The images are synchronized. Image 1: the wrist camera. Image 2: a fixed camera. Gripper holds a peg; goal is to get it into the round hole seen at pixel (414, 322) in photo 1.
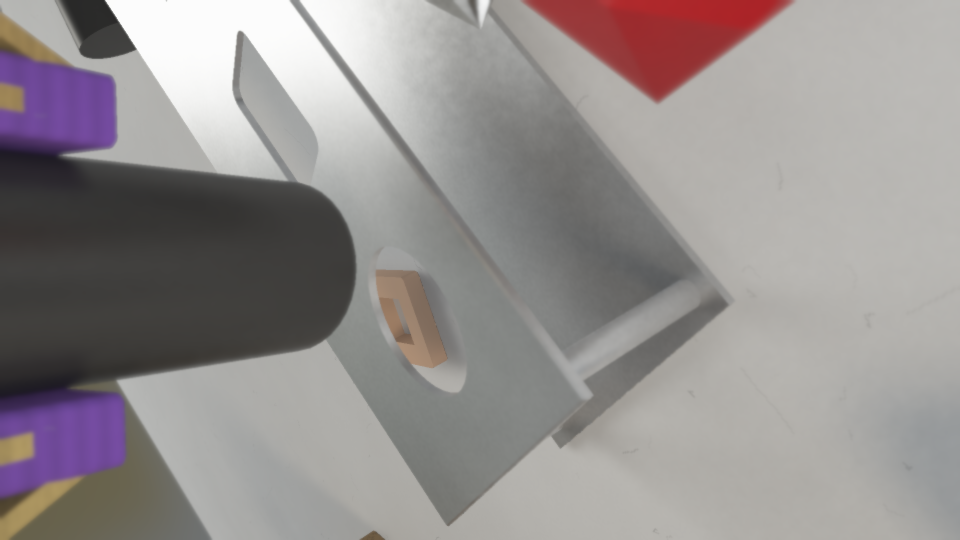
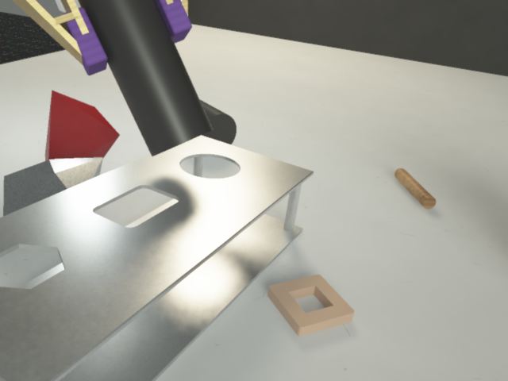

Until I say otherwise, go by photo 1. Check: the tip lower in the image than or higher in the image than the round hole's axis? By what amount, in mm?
17.1 mm higher

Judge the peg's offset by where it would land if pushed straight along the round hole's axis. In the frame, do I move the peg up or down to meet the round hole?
down

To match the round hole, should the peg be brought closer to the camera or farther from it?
Closer

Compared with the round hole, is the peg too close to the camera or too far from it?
Too far

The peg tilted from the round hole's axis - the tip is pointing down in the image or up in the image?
Down

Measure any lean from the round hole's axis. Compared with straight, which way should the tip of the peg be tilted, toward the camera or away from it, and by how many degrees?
Toward the camera, 32°

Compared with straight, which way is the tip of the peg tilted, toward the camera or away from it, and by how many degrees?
Away from the camera, 32°
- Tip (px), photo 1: (287,266)
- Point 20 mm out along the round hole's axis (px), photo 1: (310,376)
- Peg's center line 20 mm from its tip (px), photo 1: (189,269)
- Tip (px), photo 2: (182,143)
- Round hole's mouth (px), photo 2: (210,165)
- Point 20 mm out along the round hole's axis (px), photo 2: (213,123)
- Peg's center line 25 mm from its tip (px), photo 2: (156,85)
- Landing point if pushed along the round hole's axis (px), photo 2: (181,175)
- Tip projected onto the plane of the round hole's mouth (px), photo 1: (364,234)

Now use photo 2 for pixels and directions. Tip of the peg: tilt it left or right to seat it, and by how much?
Left by 28°

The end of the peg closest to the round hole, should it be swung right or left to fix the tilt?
It should be swung left.
